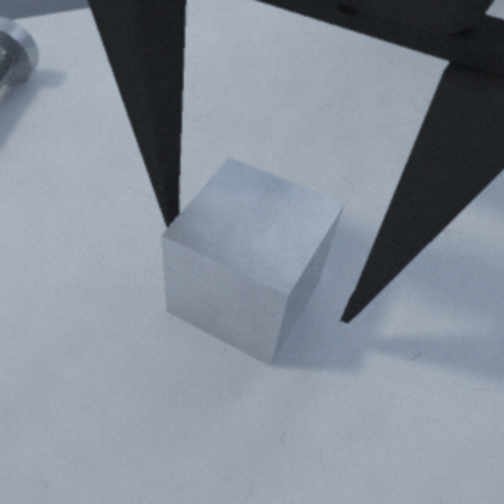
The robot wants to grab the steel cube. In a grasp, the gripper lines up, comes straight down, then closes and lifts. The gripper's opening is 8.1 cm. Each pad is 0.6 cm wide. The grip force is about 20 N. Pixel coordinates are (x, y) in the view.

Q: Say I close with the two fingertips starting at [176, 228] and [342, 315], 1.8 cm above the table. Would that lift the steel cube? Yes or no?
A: Yes
